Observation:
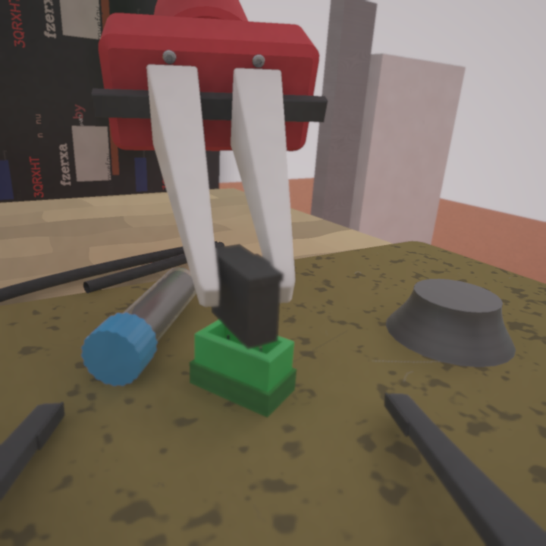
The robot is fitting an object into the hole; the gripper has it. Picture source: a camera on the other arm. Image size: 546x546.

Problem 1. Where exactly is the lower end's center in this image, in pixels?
x=242, y=326

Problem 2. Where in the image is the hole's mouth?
x=244, y=336

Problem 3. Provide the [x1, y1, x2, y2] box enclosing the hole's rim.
[206, 321, 282, 354]

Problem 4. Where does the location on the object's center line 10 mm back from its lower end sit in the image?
x=243, y=292

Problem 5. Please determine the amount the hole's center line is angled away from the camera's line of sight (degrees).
61

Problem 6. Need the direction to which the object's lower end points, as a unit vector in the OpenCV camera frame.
[-0.03, 0.92, 0.40]

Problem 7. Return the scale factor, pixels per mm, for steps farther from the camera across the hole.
1.6

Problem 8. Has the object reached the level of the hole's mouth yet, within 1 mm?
No

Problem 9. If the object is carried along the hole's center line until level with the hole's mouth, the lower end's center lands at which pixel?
x=241, y=366

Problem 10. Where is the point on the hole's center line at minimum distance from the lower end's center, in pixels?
x=245, y=300

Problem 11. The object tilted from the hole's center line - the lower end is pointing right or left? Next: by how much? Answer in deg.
1° right

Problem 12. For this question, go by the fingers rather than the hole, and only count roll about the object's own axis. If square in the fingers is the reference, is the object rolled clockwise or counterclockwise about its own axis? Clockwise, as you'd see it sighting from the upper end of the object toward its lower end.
Counterclockwise

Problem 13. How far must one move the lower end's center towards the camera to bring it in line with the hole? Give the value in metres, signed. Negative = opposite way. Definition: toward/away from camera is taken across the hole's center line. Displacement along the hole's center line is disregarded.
-0.0164

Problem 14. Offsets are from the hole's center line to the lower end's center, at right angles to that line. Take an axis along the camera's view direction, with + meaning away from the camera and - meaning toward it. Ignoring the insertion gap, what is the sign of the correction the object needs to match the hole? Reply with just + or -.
+

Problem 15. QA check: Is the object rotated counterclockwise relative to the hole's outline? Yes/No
No

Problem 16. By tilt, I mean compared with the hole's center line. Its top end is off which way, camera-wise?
Toward the camera.

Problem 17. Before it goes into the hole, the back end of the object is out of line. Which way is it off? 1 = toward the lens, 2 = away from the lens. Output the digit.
1

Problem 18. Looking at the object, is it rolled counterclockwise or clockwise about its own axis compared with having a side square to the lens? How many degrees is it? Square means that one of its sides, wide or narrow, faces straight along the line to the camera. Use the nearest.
28° counterclockwise
